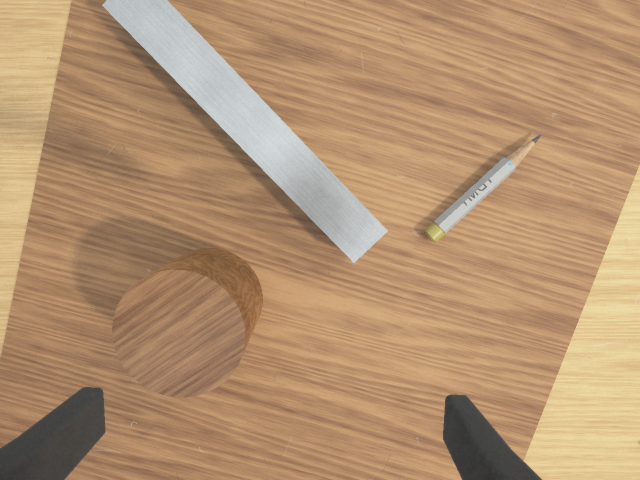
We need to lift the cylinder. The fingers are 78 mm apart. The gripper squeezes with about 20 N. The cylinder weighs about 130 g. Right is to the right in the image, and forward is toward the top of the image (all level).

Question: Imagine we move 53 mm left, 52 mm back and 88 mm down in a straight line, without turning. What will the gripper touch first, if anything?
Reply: Nothing
